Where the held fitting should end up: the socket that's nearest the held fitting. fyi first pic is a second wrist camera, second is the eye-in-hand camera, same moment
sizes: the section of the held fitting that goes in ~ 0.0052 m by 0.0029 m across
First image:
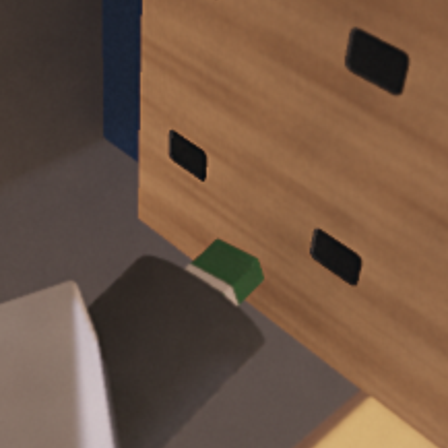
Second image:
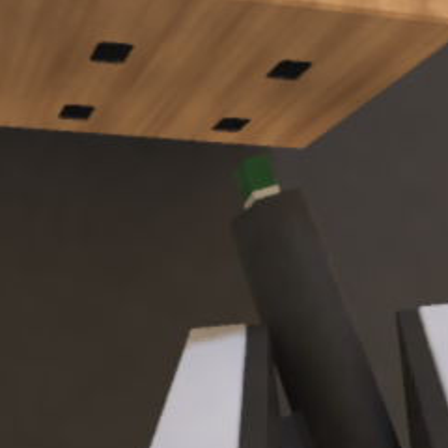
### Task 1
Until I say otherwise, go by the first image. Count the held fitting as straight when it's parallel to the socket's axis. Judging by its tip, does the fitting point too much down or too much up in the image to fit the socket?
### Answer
up

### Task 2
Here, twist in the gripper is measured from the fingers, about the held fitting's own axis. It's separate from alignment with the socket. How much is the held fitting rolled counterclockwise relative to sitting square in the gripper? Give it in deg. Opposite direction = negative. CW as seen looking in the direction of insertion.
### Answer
-17

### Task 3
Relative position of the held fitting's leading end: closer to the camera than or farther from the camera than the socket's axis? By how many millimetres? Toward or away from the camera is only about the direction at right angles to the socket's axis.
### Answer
closer, 2 mm

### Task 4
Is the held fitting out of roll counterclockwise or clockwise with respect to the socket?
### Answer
counterclockwise

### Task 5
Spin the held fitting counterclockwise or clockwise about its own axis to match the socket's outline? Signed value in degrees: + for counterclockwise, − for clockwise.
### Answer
-7

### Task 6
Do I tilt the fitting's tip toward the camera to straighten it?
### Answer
No.

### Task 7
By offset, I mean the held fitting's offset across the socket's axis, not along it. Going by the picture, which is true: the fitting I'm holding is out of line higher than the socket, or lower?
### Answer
higher

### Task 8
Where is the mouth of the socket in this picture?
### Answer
[335, 256]

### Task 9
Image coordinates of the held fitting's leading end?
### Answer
[240, 258]

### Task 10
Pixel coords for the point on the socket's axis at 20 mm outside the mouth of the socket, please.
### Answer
[172, 352]

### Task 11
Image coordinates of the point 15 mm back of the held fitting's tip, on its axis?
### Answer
[123, 375]

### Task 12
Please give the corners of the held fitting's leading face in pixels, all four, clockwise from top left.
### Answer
[215, 236], [259, 258], [266, 280], [223, 257]

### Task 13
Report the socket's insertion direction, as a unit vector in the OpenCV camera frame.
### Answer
[0.81, -0.46, 0.37]

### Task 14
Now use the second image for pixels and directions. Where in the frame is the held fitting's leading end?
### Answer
[249, 164]

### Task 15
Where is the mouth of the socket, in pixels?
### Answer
[288, 70]

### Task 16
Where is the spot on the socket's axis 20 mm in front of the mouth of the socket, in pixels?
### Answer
[296, 249]

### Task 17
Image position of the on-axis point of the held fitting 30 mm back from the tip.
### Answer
[350, 446]

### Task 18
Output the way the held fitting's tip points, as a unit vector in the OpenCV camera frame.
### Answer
[-0.32, -0.87, 0.37]

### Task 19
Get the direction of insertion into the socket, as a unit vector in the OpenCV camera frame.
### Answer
[-0.02, -0.92, 0.39]

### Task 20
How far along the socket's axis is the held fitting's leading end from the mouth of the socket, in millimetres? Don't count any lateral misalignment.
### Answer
11 mm

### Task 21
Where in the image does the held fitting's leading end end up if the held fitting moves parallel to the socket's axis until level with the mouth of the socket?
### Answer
[247, 73]

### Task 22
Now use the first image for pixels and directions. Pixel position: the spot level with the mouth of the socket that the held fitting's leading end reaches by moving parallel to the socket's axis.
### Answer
[325, 210]
